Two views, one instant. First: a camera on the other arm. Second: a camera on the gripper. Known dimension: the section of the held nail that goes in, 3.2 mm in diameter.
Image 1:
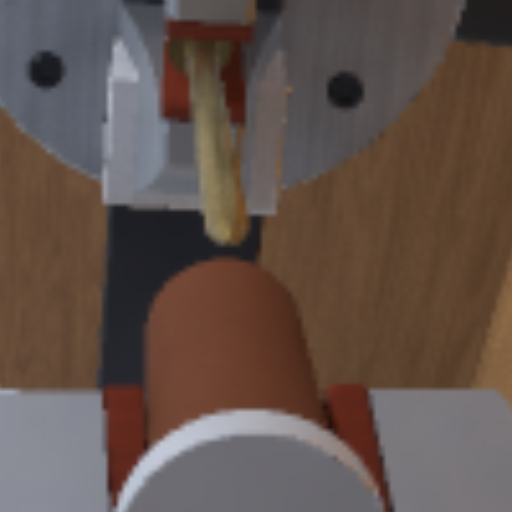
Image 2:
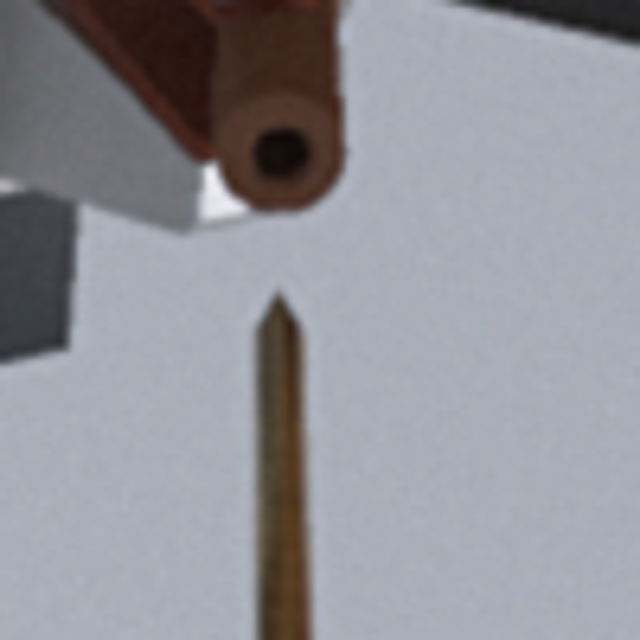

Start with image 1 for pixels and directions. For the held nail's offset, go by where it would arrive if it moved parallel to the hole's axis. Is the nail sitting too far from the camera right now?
Yes
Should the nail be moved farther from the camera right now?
No
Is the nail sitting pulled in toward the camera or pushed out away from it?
Pushed out away from the camera, 0.7 mm.
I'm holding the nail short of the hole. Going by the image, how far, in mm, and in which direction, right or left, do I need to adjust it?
1.1 mm, left
